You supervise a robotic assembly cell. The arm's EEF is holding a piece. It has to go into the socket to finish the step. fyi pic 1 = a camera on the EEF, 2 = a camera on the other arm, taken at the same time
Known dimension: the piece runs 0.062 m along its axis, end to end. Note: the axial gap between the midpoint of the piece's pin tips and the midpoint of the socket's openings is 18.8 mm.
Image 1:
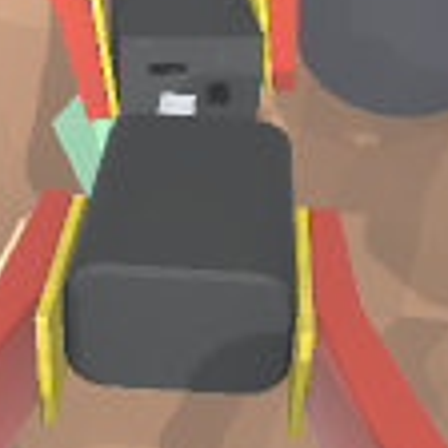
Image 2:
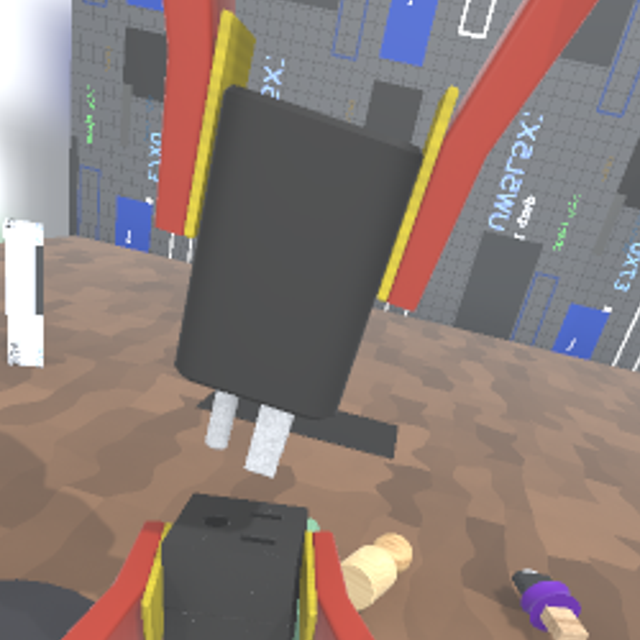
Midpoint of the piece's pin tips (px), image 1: (204, 127)
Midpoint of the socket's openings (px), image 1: (191, 95)
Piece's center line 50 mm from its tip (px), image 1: (184, 284)
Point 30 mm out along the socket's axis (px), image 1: (211, 174)
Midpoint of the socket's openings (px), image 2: (240, 523)
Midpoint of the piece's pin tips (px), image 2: (241, 453)
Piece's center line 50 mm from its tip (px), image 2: (307, 200)
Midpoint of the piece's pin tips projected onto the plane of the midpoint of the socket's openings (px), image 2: (237, 530)
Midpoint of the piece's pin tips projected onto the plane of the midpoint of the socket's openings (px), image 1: (191, 80)

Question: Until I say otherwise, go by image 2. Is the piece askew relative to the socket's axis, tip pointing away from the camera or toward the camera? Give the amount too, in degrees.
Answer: Away, 4.9 degrees

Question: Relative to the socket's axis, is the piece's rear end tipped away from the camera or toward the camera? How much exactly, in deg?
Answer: Toward, 4.9 degrees

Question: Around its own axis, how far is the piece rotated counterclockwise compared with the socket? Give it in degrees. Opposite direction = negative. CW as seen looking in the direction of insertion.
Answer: 0.0

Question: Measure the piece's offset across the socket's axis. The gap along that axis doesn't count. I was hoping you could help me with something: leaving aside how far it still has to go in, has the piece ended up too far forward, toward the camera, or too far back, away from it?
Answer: forward

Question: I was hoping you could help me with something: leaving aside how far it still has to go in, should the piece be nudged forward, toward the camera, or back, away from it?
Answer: back

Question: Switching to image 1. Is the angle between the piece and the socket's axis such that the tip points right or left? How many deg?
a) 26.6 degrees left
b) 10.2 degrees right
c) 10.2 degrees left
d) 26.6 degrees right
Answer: b

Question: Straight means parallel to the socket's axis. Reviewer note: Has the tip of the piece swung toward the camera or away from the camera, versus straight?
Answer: The tip has swung 5.7° away from the camera.
